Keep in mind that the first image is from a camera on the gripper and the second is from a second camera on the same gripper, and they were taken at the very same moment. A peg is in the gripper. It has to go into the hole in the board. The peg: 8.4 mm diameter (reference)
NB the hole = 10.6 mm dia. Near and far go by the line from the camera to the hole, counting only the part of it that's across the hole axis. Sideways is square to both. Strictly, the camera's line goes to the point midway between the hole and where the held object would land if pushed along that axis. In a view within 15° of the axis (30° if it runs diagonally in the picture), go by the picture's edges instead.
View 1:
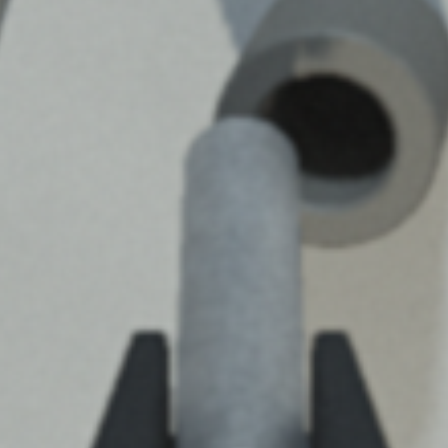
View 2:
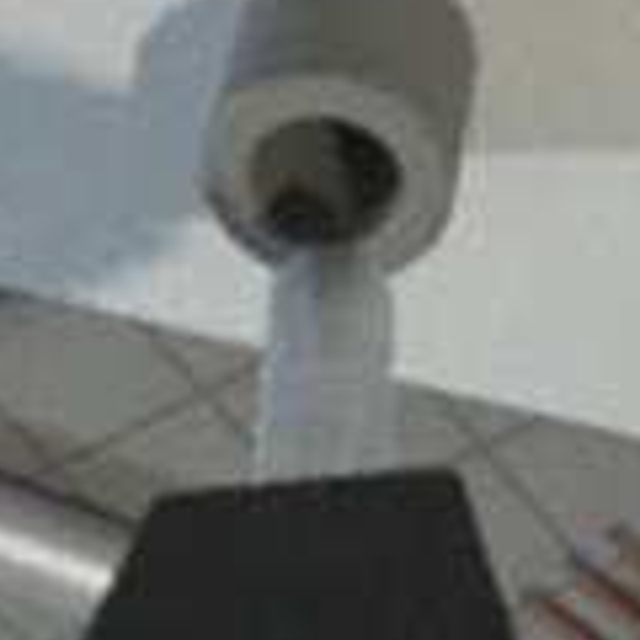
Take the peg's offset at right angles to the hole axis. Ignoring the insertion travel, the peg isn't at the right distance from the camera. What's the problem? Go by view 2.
It's too far from the camera.
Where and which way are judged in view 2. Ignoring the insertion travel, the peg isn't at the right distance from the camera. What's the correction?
Bring it closer to the camera.
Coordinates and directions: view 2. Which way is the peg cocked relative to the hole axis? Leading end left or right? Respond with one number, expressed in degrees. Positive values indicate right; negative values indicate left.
-4
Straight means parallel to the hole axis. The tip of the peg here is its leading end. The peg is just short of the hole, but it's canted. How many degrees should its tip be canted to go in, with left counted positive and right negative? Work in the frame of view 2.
-4°
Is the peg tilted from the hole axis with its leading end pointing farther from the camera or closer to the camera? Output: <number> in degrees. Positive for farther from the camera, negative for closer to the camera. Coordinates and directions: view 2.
13
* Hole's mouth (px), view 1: (324,142)
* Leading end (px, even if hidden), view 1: (240,161)
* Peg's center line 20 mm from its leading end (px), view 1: (240,309)
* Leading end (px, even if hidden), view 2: (331,293)
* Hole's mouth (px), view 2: (325,186)
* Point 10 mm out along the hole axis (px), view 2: (304,277)
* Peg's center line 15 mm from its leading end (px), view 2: (326,401)
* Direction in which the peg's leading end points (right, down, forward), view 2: [0.02, -0.54, 0.84]
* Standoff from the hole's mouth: 4.6 mm
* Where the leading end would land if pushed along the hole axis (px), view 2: (340,252)
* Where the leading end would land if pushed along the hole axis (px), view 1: (251,140)
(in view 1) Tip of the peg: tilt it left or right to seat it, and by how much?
Right by 13°
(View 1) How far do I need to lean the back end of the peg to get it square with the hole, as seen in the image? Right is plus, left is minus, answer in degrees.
-13°
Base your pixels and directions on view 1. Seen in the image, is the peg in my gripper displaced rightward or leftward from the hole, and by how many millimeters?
Leftward, 5.0 mm
